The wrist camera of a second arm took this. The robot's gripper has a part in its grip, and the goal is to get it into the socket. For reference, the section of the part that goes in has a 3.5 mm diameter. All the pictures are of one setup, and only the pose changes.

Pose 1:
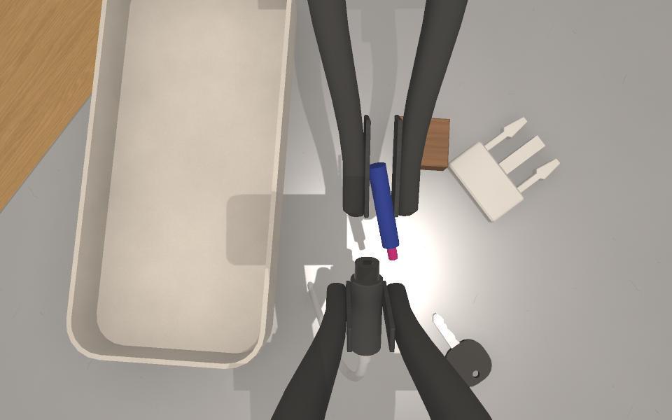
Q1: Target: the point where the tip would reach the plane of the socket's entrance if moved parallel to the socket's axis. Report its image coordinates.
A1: (393, 259)

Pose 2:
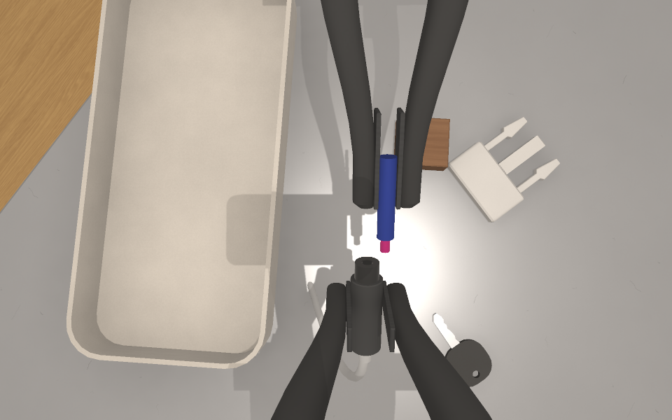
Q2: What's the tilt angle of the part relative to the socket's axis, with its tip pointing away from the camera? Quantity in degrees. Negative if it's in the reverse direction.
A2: -1
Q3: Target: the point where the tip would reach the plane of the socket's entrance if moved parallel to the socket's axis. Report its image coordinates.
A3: (384, 256)

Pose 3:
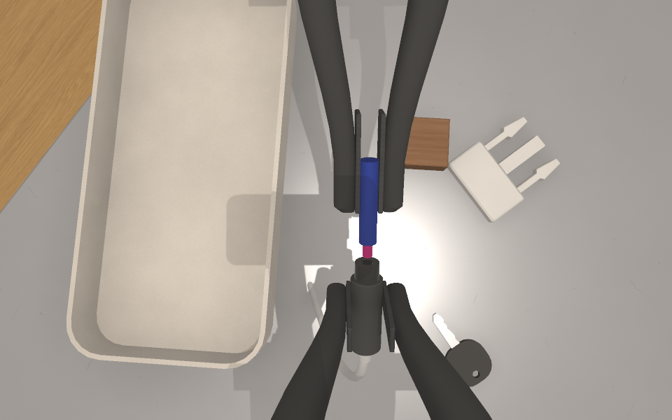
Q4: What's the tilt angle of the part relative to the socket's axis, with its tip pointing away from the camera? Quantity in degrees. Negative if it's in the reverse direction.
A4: 0
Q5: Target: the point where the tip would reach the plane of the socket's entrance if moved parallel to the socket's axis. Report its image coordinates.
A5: (367, 262)

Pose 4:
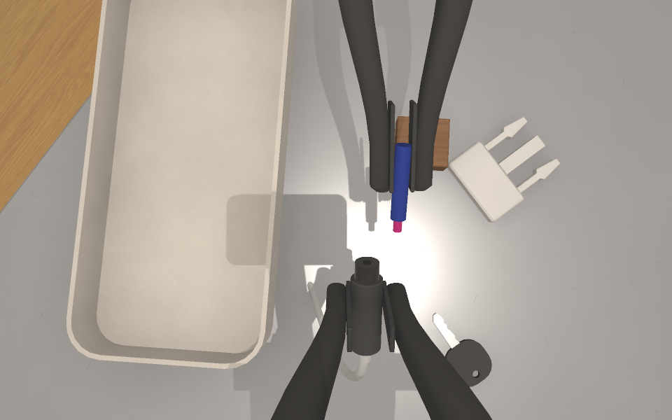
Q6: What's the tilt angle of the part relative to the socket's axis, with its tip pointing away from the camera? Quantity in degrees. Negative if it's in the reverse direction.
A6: 0
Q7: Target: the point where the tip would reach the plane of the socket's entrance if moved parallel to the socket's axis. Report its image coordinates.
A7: (397, 233)

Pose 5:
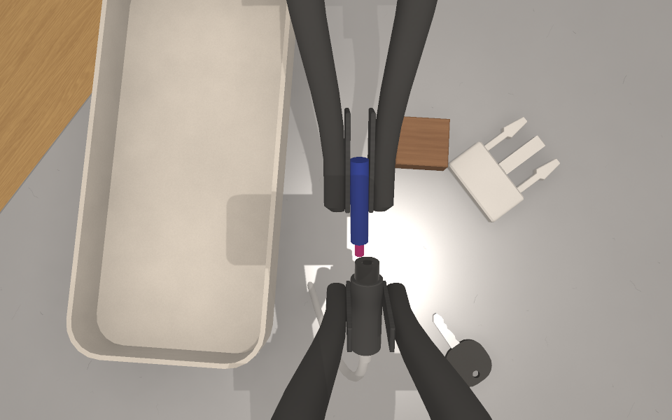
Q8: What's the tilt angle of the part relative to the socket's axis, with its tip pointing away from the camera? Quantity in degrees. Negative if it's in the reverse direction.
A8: +3
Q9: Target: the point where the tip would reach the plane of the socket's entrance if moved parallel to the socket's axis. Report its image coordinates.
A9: (359, 261)

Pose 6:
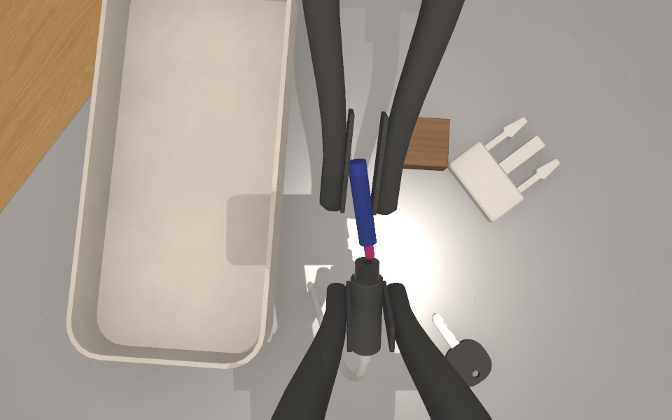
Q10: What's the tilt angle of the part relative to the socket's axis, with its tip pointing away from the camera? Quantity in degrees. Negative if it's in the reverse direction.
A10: +1
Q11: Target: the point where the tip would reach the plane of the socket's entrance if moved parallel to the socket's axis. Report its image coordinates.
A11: (369, 261)

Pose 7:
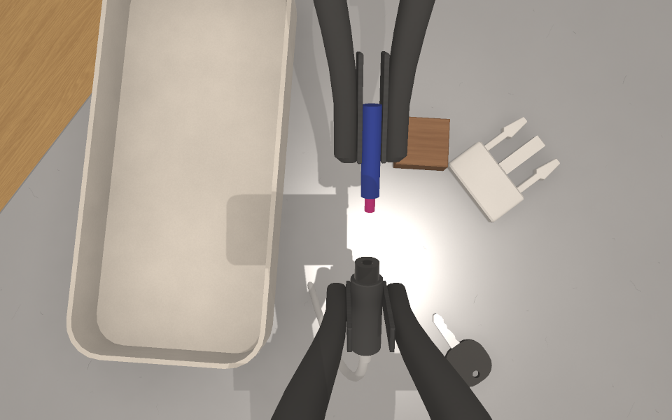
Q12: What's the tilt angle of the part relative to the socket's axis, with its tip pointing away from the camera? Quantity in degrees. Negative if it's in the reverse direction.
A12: 0
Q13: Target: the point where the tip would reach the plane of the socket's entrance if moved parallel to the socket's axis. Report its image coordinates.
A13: (368, 265)

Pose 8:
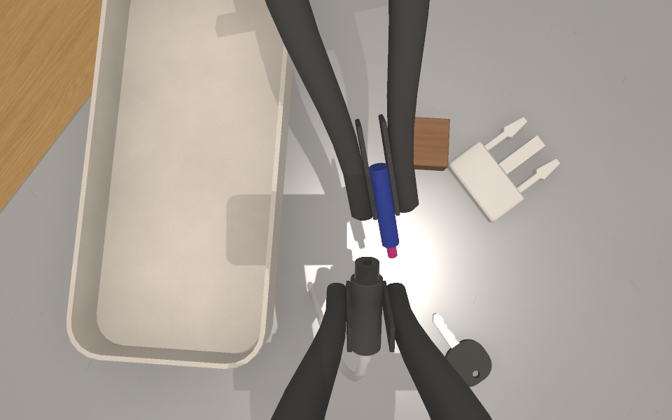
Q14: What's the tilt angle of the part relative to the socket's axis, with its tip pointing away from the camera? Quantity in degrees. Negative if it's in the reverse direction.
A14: +7
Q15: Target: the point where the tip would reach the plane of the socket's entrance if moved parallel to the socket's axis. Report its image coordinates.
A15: (392, 258)
